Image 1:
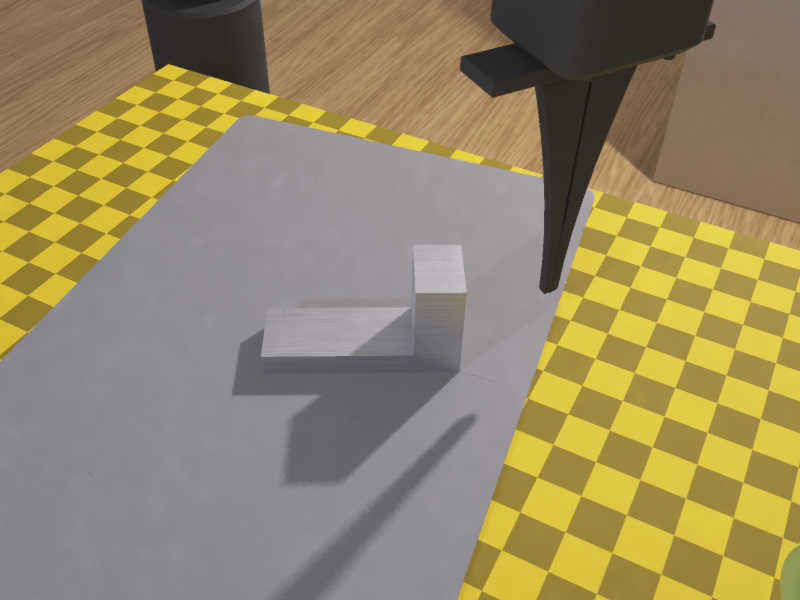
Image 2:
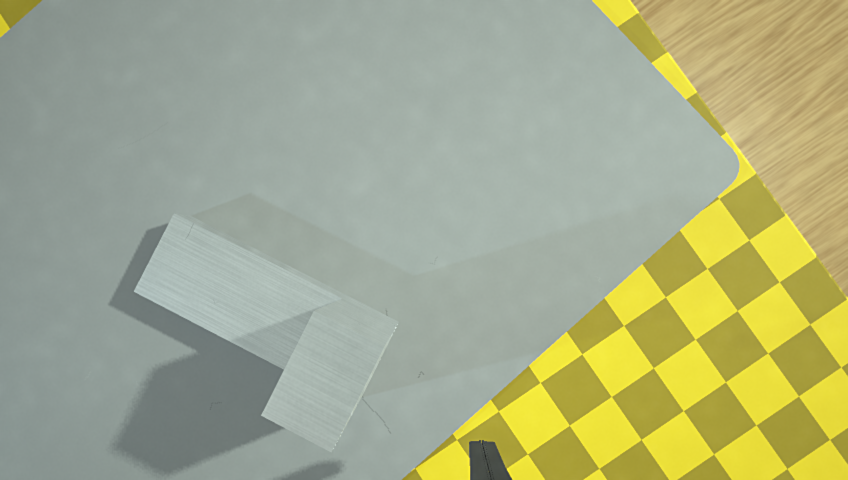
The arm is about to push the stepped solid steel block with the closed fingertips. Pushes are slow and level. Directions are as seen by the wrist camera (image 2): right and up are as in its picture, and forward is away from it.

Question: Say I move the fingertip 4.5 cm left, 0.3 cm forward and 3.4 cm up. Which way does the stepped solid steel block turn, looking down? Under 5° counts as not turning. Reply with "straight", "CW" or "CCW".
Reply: CCW

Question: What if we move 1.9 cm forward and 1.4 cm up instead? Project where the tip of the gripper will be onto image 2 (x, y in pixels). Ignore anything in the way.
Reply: (474, 381)
